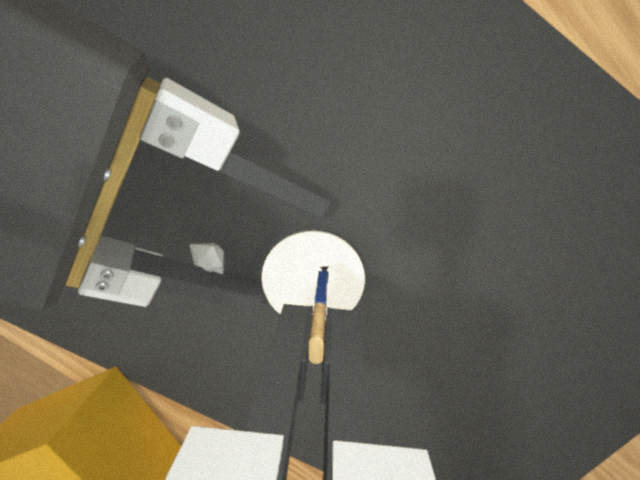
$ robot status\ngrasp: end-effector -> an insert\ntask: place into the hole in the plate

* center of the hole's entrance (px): (324, 268)
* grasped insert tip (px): (323, 273)
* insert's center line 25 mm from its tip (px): (321, 295)
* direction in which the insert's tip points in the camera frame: [0.05, -0.31, 0.95]
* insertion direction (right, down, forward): [0.02, -0.32, 0.95]
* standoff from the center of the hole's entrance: 2.20 cm
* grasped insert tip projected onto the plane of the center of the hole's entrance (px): (323, 258)

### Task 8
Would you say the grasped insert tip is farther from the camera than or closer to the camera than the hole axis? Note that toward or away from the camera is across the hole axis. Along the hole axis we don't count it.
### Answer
closer

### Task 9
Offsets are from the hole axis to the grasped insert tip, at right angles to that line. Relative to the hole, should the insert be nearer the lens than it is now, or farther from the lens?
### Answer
Farther

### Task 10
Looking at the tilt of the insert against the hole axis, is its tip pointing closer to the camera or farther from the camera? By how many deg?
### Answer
0 deg

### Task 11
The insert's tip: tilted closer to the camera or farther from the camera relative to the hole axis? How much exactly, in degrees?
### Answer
0 deg

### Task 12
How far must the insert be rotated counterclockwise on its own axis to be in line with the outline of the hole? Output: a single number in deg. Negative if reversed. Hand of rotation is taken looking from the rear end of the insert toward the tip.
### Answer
6

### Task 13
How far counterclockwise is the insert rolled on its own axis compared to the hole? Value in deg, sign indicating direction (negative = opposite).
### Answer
-6

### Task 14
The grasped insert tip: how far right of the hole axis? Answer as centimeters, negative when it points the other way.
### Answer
-0.05
